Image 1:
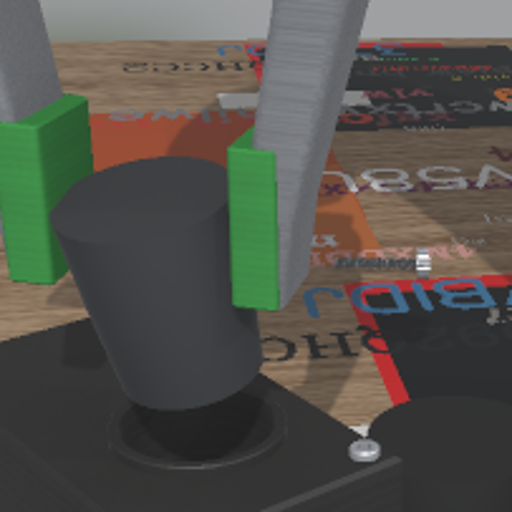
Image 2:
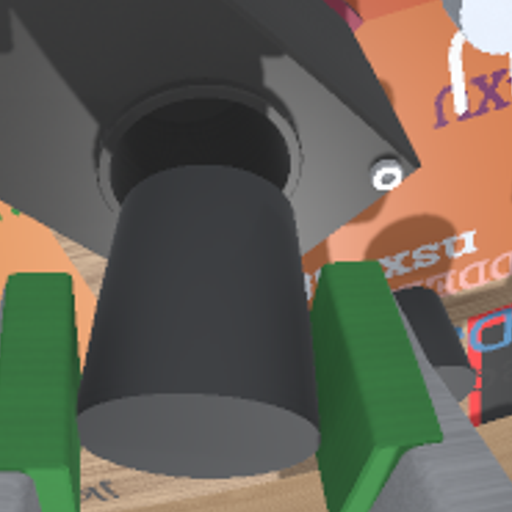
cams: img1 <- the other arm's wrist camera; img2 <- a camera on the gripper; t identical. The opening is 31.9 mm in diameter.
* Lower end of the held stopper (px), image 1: (192, 367)
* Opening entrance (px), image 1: (197, 422)
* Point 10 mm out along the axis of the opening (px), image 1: (193, 378)
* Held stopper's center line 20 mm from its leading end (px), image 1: (167, 281)
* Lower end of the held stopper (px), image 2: (207, 223)
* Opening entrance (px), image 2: (200, 173)
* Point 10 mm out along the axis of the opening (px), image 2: (205, 212)
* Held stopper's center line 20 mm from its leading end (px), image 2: (202, 331)
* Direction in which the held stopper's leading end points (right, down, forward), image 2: [0.10, -0.77, 0.63]
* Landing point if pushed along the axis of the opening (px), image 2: (200, 173)
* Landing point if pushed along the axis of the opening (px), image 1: (197, 422)
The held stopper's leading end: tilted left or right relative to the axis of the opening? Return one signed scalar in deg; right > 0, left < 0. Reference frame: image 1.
+9
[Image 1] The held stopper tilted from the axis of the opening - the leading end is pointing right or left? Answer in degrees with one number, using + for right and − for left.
+9
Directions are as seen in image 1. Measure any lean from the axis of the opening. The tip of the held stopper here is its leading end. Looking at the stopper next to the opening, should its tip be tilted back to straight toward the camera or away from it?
Its tip should be tilted back toward the camera.
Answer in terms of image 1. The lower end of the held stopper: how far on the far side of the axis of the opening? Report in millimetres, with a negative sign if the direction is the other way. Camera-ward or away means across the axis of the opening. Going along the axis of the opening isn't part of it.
0
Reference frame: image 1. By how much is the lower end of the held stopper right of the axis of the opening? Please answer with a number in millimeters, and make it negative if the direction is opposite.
0
